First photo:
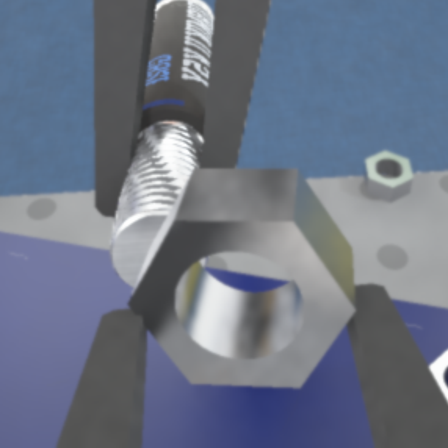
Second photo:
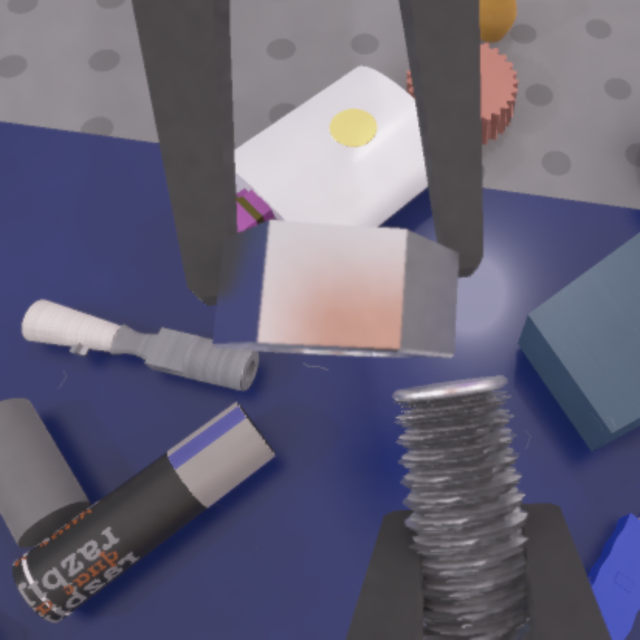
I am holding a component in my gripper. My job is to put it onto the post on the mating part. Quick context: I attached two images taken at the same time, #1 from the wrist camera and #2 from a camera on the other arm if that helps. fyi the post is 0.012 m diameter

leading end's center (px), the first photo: x=250, y=245
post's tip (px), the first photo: x=159, y=255
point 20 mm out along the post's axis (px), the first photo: x=146, y=385
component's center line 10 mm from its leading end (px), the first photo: x=239, y=305
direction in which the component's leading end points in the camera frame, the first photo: [0.10, -0.33, 0.94]
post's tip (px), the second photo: x=449, y=383
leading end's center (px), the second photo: x=336, y=352
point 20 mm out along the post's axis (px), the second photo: x=426, y=189
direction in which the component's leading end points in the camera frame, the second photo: [-0.04, 0.98, -0.18]
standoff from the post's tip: 0.0044 m
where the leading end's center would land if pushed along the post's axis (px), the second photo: x=340, y=400
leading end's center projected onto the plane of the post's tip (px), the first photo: x=248, y=223
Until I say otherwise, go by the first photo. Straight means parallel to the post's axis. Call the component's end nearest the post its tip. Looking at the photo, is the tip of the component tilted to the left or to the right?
To the right.
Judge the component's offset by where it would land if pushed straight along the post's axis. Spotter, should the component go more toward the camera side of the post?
No
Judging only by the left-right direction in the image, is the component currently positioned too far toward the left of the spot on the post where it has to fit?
No
